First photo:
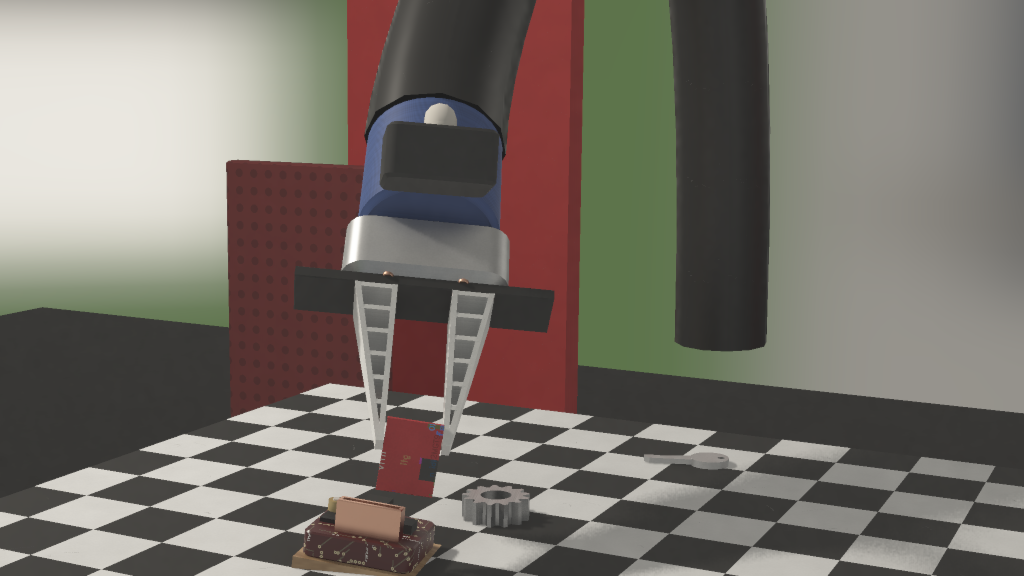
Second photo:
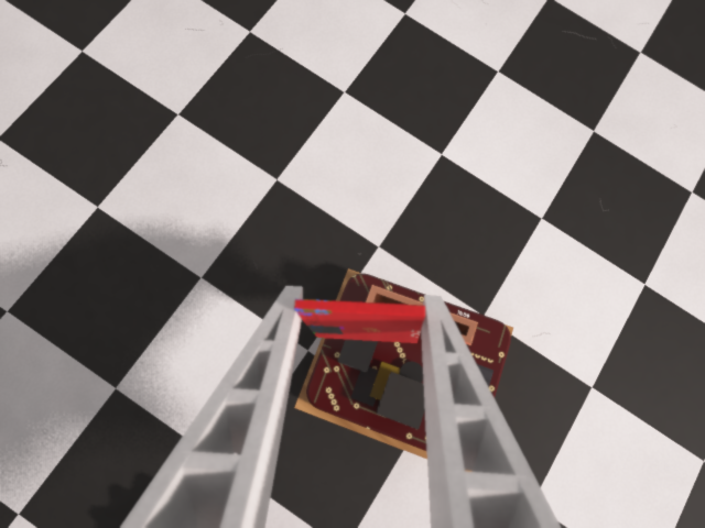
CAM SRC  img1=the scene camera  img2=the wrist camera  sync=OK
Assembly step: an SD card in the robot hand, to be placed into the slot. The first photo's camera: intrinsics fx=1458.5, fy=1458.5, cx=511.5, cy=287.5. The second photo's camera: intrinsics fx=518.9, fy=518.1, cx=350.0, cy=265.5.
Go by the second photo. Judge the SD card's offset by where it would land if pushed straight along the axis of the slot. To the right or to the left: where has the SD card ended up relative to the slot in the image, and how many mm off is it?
To the left, 14 mm
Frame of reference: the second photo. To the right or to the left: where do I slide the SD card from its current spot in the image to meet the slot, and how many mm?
To the right, 14 mm
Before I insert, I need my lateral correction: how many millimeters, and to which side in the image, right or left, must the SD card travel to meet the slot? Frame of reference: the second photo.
14 mm, right
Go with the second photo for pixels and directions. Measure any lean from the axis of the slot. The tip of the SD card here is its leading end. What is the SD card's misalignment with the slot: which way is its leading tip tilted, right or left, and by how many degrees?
Right, 3.8 degrees
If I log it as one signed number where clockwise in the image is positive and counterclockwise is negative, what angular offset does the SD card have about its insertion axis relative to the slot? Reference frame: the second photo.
-16.5°
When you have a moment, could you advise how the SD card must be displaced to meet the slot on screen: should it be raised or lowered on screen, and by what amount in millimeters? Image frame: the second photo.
Raised, 6 mm
